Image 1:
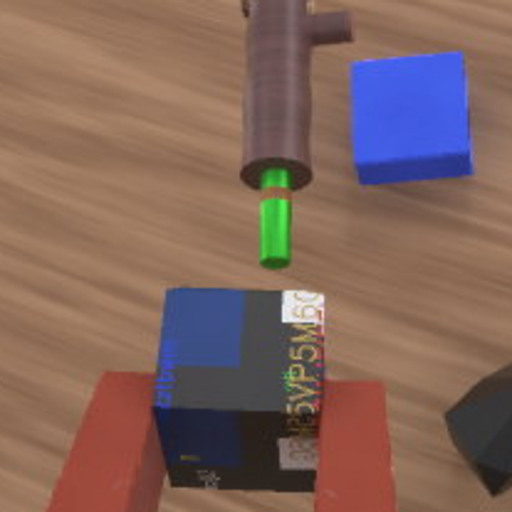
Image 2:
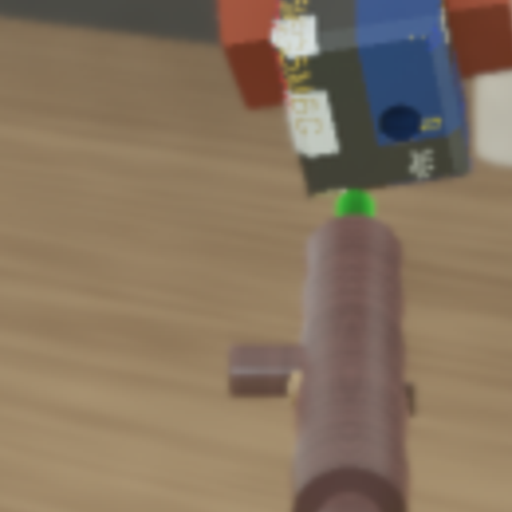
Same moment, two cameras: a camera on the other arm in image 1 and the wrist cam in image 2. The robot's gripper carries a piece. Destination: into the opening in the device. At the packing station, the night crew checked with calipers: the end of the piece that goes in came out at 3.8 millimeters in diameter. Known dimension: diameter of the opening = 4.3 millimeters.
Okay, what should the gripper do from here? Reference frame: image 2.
Tilt the piece's back end 10° away from the camera, pivoting on its tip. Move the piece 4.4 mm right and 2.6 mm toward the camera. Then guide it straight in.
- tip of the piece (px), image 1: x=275, y=263
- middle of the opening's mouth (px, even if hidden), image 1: x=227, y=334
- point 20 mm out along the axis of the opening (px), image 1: x=240, y=198
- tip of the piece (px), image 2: x=355, y=207
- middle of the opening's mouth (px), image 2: x=400, y=124
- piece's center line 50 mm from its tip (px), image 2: x=350, y=467
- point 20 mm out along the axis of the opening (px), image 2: x=400, y=234
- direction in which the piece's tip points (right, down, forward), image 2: [-0.09, -0.31, 0.95]
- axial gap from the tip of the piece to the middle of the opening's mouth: 11.5 mm
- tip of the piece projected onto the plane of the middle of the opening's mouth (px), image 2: x=357, y=145
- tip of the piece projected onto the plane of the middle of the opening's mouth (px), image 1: x=269, y=343
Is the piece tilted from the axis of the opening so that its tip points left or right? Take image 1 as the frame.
right
